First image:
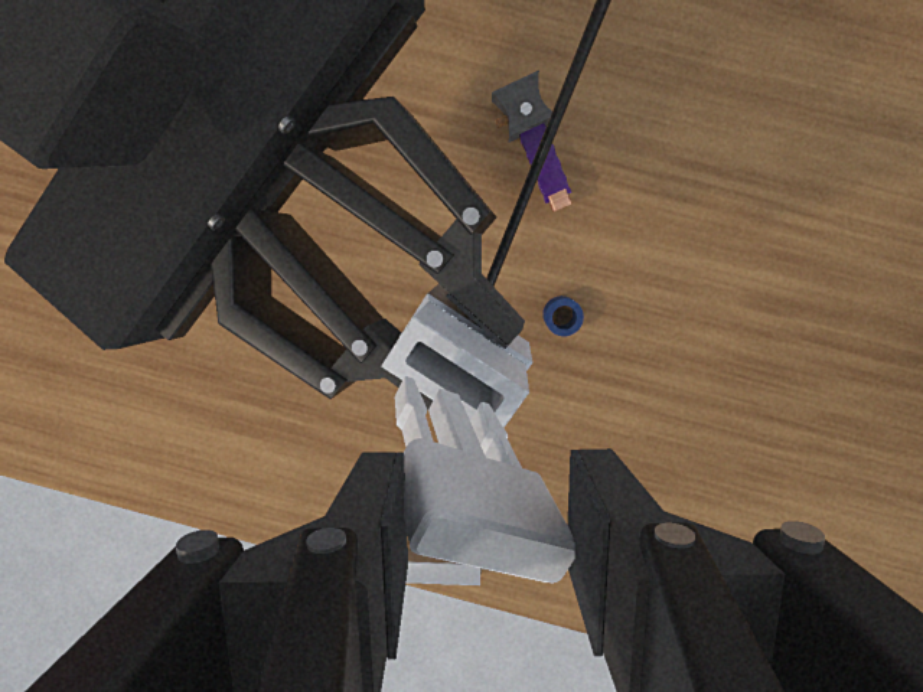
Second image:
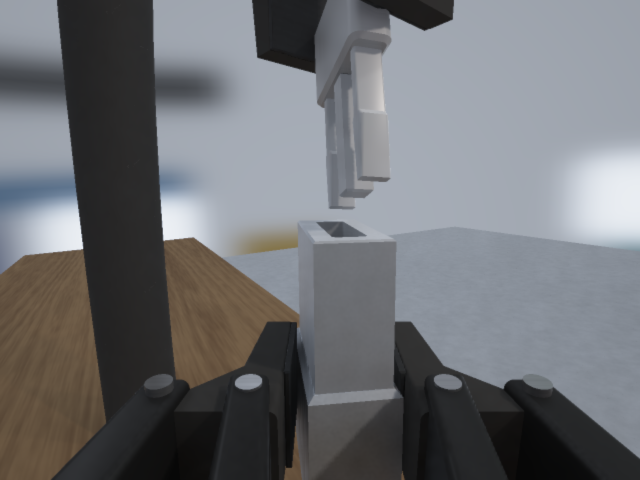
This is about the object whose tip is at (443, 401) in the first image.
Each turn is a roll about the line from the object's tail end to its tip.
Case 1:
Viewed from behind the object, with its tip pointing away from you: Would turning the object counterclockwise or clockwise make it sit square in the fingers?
Counterclockwise
